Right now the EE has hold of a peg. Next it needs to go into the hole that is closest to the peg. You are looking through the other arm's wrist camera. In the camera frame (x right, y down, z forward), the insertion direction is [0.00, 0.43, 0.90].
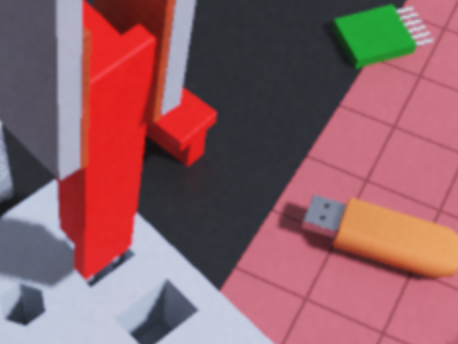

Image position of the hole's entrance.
(94, 251)

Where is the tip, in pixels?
(89, 242)

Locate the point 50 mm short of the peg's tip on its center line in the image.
(90, 148)

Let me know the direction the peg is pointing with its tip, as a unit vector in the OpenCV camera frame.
[-0.04, 0.33, 0.94]

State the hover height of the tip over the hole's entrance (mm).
11 mm

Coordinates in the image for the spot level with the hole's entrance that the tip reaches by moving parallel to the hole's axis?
(90, 261)

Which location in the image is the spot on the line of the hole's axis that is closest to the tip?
(93, 232)

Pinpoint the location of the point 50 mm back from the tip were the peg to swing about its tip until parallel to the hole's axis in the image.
(82, 130)

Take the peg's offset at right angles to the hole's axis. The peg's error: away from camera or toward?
Toward the camera.

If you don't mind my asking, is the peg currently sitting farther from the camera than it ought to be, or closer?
closer

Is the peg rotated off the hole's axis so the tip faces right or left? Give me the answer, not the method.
Left

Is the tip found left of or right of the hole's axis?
Left

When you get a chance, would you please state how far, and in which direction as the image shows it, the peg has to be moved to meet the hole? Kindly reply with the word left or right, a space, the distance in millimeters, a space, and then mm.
right 1 mm

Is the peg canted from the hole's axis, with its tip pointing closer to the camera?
No

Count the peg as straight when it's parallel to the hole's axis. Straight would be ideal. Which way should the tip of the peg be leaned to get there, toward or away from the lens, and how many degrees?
Toward the lens, 6°
